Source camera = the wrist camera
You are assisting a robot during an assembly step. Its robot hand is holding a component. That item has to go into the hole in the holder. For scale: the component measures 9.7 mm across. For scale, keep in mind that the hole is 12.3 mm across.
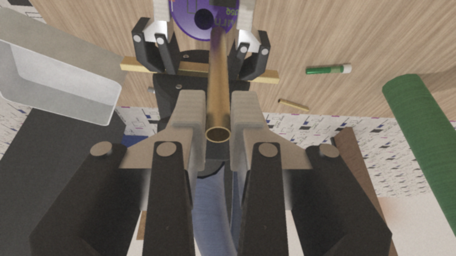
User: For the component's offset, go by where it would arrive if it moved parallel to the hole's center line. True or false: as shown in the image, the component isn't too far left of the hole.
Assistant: True
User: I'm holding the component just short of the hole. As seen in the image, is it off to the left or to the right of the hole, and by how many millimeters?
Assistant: To the right, 9 mm
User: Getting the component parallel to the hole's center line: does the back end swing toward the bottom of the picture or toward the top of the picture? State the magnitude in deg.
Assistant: 8.8 degrees up
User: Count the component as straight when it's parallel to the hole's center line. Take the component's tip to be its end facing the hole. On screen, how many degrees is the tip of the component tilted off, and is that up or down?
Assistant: 8.8°, up
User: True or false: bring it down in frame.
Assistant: False
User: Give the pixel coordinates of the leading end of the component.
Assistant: (218,34)
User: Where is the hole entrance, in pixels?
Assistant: (204,19)
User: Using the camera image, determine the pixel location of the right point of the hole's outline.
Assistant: (213,19)
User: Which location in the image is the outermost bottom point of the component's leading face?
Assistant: (218,41)
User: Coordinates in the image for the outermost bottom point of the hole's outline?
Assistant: (204,30)
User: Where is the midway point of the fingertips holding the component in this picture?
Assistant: (218,116)
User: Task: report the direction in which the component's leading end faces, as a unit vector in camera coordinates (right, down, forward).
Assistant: [-0.03, -0.76, 0.65]
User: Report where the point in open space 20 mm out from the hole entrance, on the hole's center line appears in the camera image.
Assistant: (201,29)
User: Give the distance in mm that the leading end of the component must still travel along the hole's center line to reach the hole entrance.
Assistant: Can't tell exactly when looking along the axis: probably 0 to 15 mm. A look from the side would settle it.
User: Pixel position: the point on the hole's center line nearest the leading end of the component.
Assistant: (203,21)
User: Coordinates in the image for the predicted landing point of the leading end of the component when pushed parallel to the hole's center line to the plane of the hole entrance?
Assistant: (218,31)
